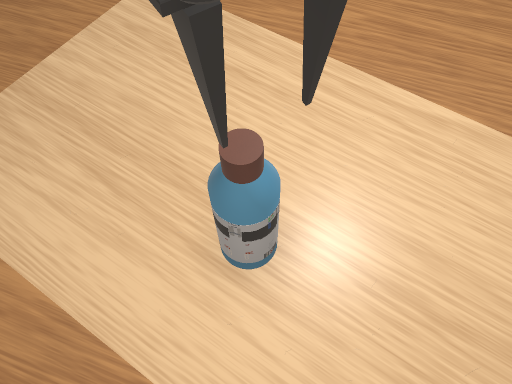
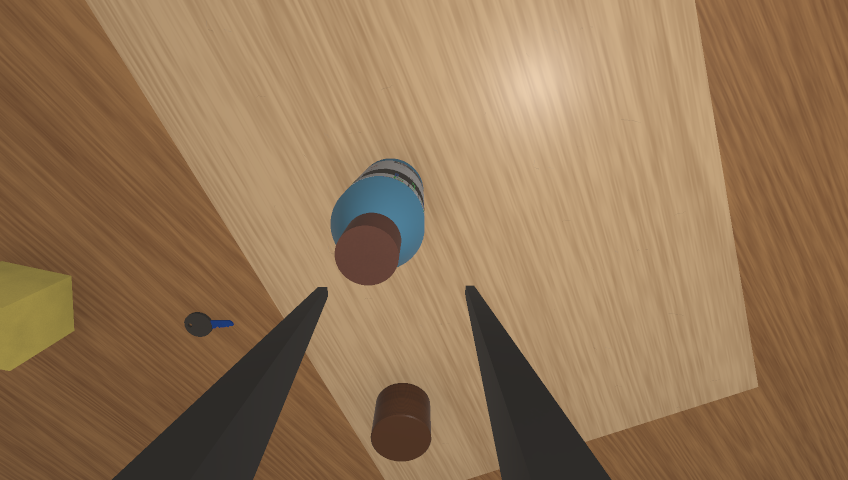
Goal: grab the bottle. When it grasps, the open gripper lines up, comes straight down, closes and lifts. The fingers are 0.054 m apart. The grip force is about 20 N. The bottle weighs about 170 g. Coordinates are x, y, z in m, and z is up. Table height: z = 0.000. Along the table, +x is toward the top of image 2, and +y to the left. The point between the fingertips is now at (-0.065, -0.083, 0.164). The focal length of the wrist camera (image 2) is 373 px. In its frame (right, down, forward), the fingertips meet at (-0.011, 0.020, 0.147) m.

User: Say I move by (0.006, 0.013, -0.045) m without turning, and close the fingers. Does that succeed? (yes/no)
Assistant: yes

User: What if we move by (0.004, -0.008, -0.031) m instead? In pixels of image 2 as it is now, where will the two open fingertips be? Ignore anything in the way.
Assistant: (359, 252) and (474, 251)

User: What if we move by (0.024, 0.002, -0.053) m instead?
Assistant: (344, 200) and (450, 199)

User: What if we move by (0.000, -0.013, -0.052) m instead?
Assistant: (375, 245) and (478, 245)

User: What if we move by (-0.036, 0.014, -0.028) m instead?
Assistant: (319, 332) and (428, 331)

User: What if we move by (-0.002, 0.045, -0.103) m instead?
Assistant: (295, 223) and (378, 223)

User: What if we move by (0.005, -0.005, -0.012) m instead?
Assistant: (346, 267) and (475, 266)

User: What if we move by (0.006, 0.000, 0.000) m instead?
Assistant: (326, 276) and (465, 275)

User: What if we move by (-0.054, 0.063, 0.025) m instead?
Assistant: (156, 450) and (300, 448)
